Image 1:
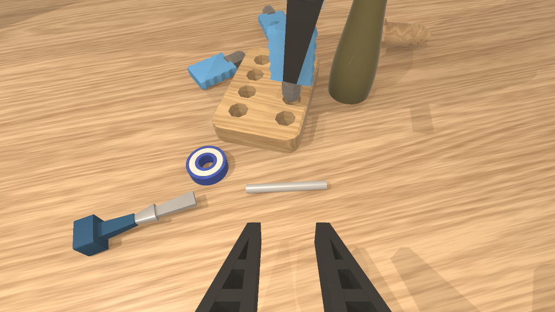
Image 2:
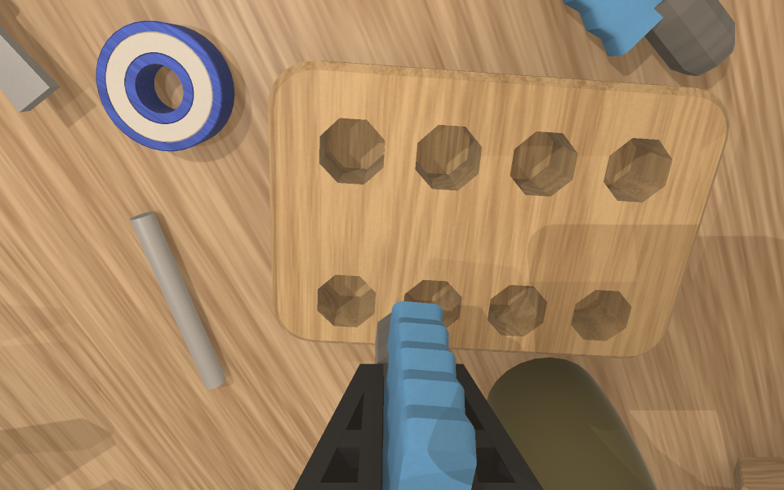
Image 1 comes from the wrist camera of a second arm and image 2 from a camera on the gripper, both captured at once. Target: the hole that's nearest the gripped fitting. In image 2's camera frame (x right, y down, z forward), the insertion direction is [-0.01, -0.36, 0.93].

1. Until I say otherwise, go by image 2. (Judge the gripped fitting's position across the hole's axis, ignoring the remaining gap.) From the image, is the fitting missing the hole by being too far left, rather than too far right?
Yes

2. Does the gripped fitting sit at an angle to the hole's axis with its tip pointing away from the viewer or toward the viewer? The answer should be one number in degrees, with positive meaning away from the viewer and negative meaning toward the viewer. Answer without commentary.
1

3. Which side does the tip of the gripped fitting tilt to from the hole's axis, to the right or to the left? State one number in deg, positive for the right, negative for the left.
-1

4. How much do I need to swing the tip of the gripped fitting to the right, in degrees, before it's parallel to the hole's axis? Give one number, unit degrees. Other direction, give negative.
1
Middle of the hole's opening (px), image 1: [291, 98]
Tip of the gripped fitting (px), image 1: [291, 97]
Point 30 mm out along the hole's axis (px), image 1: [292, 68]
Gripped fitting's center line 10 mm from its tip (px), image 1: [291, 87]
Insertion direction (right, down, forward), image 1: [0.03, 0.57, 0.82]
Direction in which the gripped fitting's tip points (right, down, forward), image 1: [0.04, 0.59, 0.81]
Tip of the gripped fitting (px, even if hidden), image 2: [404, 326]
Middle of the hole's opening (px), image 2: [432, 306]
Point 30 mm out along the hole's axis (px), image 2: [444, 376]
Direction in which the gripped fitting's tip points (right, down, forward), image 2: [-0.03, -0.34, 0.94]
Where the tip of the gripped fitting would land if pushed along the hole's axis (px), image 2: [403, 310]
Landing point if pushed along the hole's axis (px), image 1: [291, 105]
